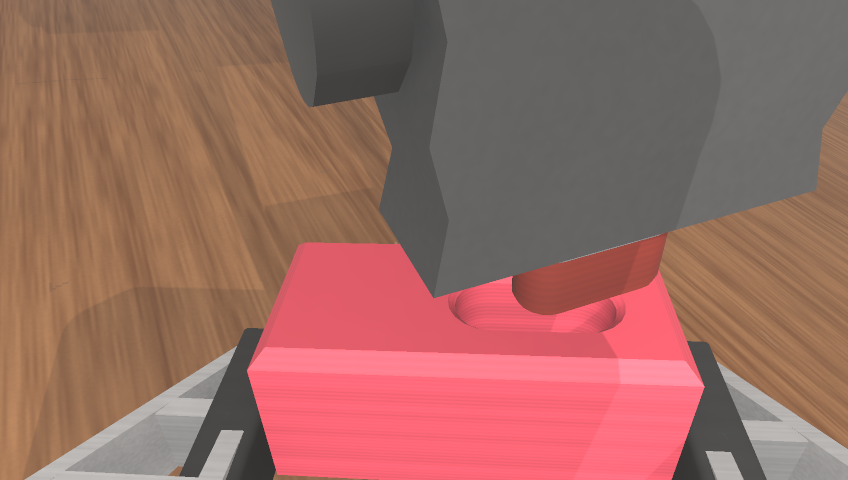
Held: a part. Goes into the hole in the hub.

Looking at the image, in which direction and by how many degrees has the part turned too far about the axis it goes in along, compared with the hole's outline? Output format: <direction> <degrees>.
counterclockwise 25.6
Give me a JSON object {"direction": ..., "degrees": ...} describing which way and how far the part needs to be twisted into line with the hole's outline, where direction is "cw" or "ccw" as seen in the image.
{"direction": "cw", "degrees": 25.6}
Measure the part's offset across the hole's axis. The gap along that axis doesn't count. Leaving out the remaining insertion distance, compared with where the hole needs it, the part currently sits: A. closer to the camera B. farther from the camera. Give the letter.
A
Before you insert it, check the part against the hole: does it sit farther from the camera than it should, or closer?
Closer
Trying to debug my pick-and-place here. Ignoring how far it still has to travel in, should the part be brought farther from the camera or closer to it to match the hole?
Farther
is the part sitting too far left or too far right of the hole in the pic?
too far right
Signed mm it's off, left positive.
-4 mm
